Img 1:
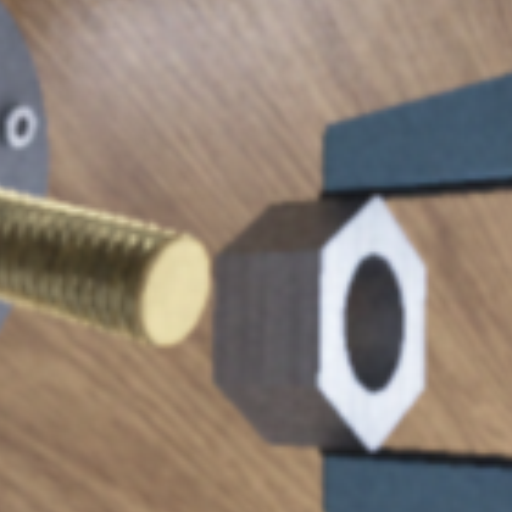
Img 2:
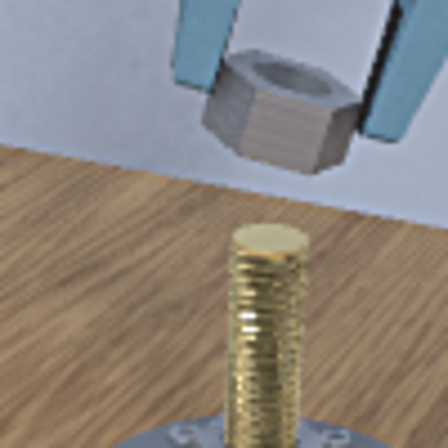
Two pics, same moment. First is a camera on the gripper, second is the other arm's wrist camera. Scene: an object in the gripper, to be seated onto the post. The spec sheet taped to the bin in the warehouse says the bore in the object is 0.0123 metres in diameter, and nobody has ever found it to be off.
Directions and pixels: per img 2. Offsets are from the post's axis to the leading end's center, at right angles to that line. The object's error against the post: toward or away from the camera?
Away
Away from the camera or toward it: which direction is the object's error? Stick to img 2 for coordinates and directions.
Away from the camera.
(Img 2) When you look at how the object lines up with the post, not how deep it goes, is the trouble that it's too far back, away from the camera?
Yes
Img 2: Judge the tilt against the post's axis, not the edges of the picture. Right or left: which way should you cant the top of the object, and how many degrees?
Left, 14.2 degrees
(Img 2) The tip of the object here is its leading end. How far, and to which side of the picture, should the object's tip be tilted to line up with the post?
14.2° to the right
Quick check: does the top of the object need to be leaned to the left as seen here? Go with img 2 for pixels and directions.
Yes.
